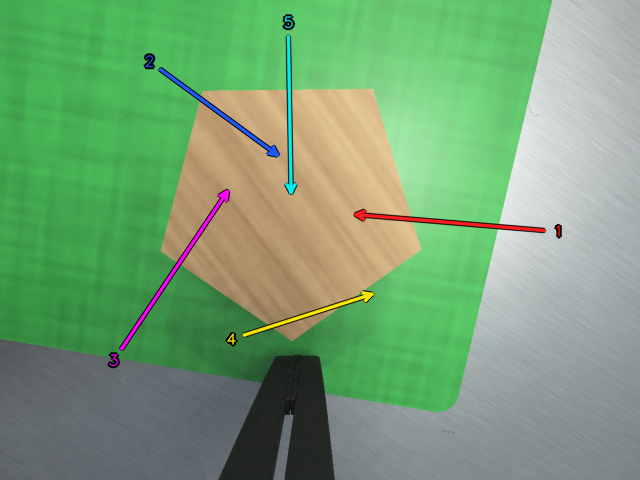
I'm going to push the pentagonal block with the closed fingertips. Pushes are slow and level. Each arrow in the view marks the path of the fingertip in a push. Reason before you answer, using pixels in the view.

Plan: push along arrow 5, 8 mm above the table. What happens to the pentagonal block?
Center of mass: (293, 207)
Path: (288, 36) to (291, 192)
Looking along the push, its line passes 1 mm right of the center of mass.
That leaves almost no lever to turn it.
Answer: It slides along with almost no turn.
